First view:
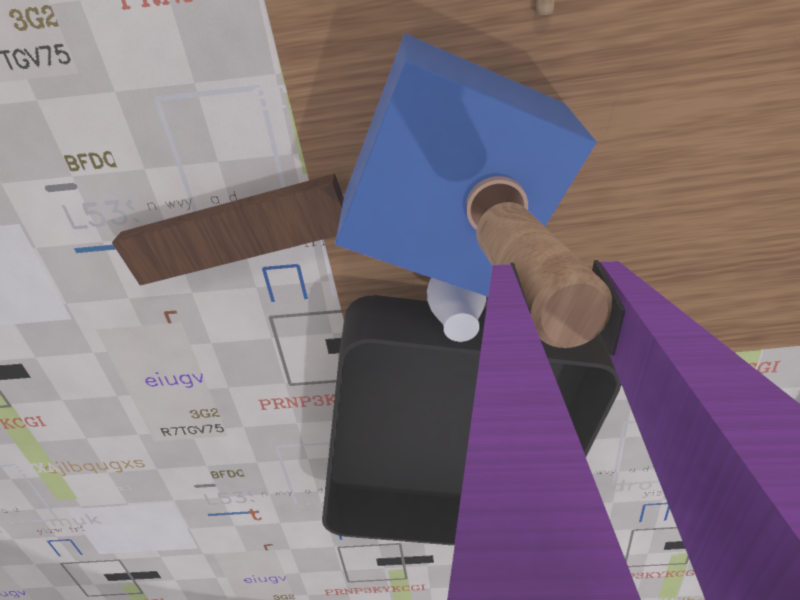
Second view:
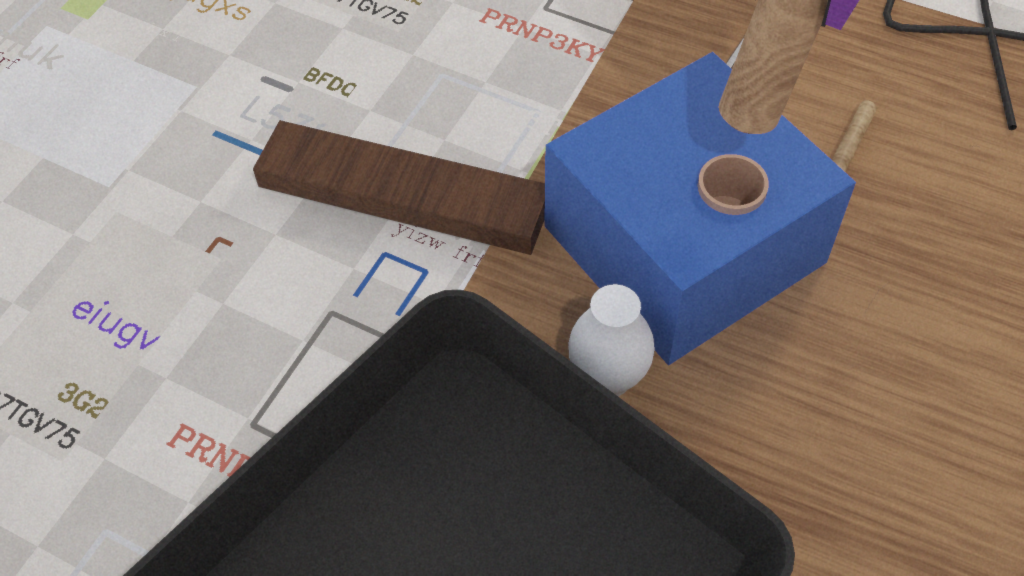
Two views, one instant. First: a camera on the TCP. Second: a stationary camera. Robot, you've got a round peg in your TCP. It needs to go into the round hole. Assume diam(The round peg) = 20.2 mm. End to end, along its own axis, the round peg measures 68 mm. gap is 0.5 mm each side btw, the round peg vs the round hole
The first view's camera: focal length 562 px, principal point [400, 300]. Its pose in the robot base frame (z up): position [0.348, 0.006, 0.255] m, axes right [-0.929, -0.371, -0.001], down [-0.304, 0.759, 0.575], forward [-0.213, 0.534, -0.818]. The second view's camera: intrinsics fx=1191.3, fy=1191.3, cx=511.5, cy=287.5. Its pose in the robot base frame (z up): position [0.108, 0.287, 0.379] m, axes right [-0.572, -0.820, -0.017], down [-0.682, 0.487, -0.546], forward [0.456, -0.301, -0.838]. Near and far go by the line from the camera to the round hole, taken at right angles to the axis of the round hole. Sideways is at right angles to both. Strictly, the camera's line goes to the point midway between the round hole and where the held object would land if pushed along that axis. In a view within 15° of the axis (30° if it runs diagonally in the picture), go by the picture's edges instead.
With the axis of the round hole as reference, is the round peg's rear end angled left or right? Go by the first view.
right

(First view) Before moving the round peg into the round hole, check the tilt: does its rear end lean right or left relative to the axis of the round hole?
right

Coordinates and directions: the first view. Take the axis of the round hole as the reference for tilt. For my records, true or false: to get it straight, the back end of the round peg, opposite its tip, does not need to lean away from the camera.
False

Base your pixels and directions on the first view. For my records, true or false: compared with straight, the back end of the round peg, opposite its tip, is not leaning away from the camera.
True

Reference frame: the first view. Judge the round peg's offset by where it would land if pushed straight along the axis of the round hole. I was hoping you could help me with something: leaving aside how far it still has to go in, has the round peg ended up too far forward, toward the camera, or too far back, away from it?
forward

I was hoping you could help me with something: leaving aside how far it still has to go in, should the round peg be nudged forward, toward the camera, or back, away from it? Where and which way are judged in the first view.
back
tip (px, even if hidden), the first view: [503, 229]
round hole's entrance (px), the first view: [497, 208]
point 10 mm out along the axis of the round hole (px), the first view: [501, 220]
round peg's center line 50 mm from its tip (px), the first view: [550, 285]
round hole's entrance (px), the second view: [733, 181]
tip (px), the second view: [746, 117]
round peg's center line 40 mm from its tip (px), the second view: [786, 19]
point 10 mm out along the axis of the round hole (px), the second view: [737, 162]
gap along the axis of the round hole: 26.9 mm
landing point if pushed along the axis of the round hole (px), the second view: [735, 168]
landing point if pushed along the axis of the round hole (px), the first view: [493, 196]
